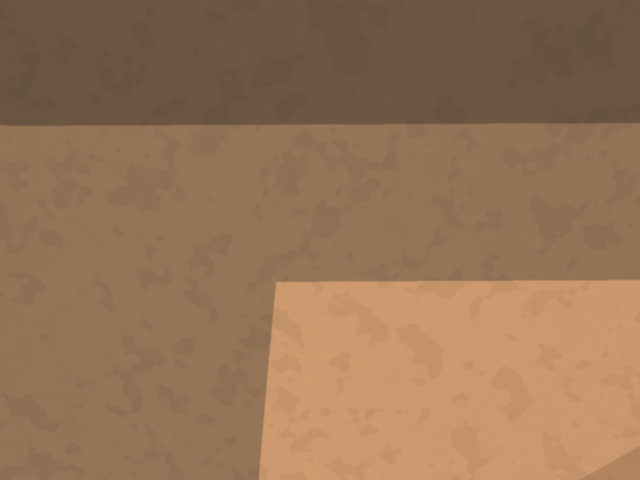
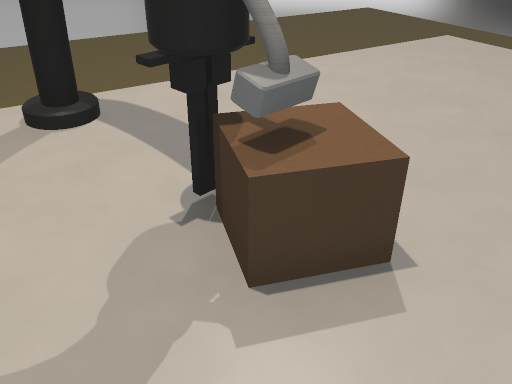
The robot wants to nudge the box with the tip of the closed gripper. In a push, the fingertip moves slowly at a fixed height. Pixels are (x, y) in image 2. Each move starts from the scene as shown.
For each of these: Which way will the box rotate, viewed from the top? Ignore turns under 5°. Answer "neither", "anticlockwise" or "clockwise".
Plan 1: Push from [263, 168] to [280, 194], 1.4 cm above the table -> neither
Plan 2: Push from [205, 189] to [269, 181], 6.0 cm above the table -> anticlockwise
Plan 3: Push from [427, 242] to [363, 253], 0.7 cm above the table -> clockwise
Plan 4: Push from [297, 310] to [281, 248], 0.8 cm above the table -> clockwise
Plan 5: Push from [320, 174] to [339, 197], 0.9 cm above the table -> clockwise
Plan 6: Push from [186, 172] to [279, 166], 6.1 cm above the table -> neither
